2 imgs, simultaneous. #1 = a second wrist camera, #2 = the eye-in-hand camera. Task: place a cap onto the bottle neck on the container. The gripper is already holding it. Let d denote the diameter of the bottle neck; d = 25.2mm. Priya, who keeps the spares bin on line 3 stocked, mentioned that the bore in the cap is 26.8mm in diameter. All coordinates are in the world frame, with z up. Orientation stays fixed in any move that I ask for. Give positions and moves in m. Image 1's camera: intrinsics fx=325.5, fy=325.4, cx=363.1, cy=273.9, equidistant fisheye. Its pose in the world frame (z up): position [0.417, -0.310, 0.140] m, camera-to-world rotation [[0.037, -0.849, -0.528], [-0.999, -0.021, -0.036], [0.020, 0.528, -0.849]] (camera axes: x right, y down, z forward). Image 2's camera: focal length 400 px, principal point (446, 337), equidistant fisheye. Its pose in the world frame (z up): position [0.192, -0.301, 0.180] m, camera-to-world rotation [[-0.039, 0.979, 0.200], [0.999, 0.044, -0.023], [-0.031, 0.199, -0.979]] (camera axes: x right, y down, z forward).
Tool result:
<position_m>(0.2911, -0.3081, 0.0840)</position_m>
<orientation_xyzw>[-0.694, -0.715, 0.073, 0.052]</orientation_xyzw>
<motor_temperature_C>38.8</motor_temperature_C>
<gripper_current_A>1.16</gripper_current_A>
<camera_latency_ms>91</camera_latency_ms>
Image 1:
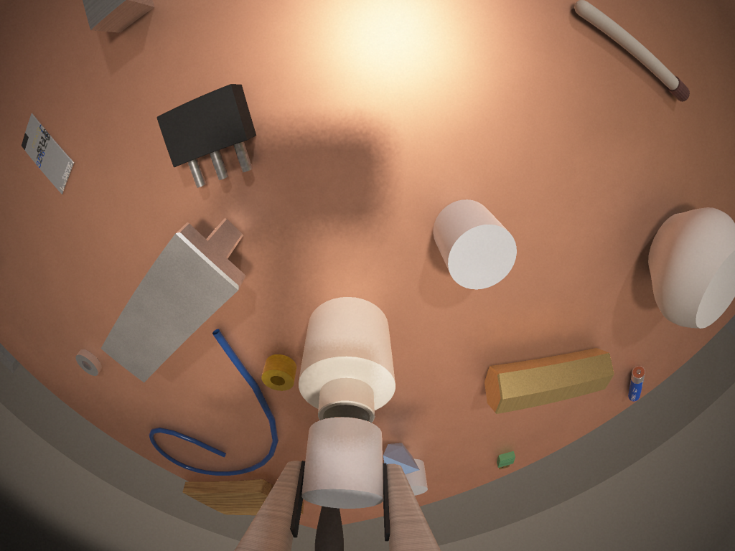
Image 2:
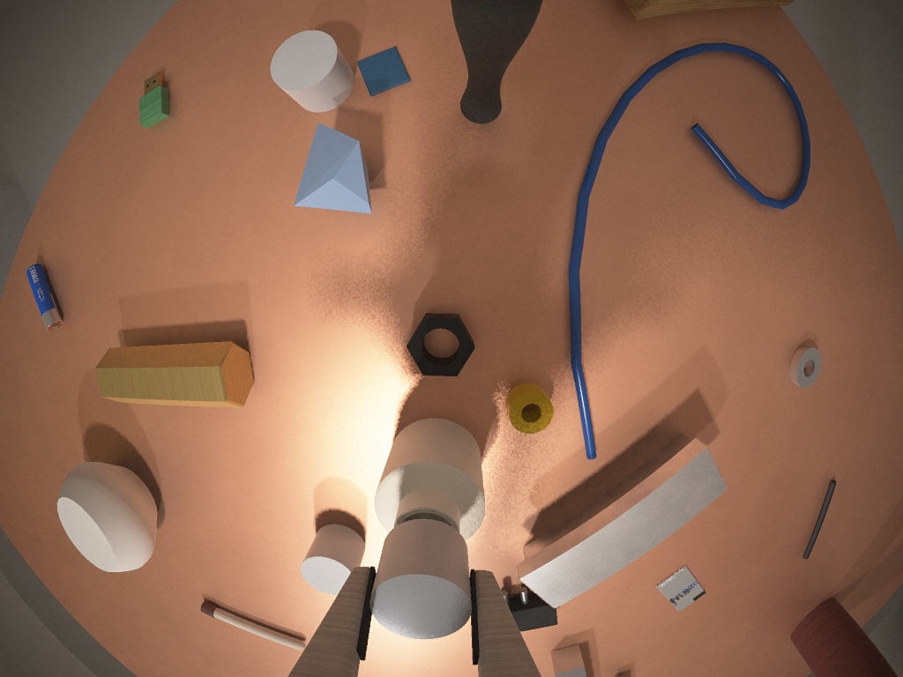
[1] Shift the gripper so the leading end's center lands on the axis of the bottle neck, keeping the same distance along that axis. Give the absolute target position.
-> (0.2897, -0.3084, 0.0840)
